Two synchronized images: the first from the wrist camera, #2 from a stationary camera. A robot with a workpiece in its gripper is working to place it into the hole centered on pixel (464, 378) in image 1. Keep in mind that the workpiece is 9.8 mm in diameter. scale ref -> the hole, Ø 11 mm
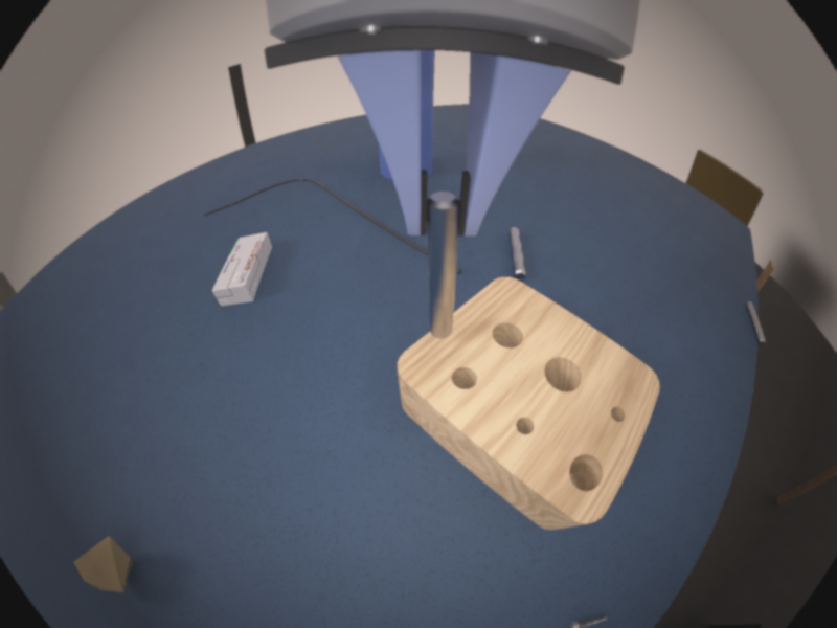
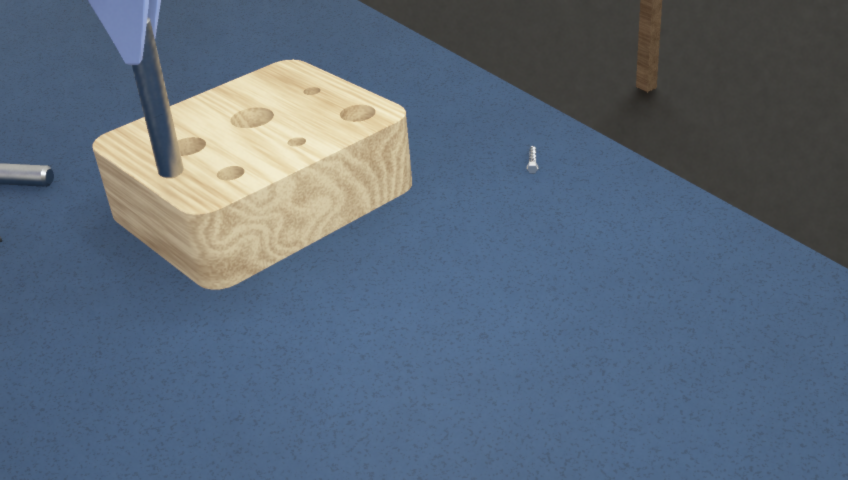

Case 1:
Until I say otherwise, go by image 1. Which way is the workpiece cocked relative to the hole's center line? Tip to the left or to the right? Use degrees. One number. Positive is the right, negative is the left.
+2
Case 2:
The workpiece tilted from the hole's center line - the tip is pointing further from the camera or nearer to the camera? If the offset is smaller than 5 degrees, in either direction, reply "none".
none
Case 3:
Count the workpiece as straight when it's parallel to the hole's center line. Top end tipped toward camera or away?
toward
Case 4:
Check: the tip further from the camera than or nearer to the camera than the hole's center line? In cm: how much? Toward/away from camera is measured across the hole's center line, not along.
1.80 cm further
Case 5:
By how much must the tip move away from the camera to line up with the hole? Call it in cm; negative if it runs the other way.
-1.80
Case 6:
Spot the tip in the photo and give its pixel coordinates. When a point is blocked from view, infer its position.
x=441, y=331
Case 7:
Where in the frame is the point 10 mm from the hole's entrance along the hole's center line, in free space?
x=467, y=365
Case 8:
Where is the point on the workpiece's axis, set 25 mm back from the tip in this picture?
x=442, y=291
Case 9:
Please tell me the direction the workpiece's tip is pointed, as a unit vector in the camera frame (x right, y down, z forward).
[0.04, 0.65, 0.76]
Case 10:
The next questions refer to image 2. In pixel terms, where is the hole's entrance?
x=230, y=173
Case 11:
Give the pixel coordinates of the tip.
x=171, y=173
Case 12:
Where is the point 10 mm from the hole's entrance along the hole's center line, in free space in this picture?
x=226, y=151
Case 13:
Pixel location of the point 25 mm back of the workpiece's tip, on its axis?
x=158, y=117
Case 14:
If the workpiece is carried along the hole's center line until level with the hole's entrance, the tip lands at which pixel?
x=175, y=187
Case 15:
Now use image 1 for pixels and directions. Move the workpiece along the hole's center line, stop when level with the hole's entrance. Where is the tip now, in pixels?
x=440, y=340
